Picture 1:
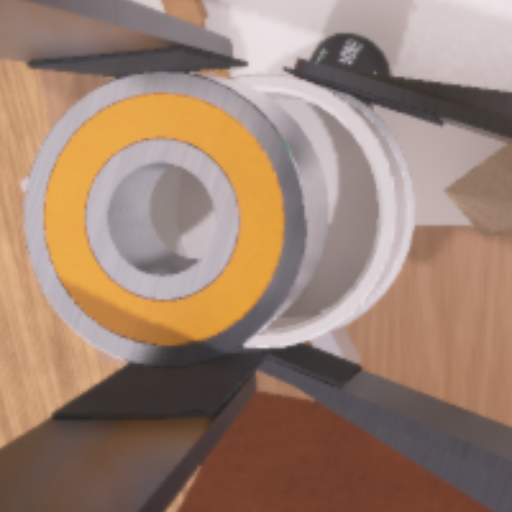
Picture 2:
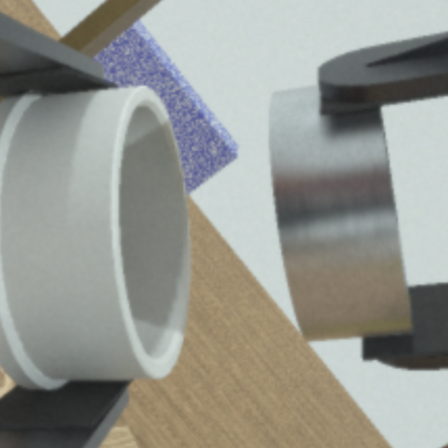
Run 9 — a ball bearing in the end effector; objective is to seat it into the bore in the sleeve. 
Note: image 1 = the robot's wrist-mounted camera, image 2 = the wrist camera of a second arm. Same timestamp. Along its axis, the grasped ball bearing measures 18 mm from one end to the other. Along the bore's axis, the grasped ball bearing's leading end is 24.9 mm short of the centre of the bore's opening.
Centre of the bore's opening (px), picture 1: [259, 209]
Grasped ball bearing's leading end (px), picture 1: [197, 208]
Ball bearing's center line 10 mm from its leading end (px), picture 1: [178, 214]
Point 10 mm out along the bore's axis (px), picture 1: [246, 210]
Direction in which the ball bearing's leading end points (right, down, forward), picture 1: [0.19, 0.00, 0.98]
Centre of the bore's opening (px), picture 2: [158, 229]
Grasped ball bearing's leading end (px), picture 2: [293, 214]
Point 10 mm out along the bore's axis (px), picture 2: [210, 226]
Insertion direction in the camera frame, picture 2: [-0.97, 0.08, 0.24]
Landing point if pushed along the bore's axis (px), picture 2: [164, 222]
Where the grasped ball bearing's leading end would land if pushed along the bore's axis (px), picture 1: [236, 206]
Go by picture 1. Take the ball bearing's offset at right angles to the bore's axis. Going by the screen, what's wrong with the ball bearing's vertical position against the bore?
It's high
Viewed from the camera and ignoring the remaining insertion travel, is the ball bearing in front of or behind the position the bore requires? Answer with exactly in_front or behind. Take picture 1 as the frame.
behind
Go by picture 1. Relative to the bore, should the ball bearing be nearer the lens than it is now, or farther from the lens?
Nearer
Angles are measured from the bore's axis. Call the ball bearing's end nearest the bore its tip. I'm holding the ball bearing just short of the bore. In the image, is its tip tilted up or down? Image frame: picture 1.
Up
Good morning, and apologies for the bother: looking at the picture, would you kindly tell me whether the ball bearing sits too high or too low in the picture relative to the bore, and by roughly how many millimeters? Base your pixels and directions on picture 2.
Too high, by 1.3 mm
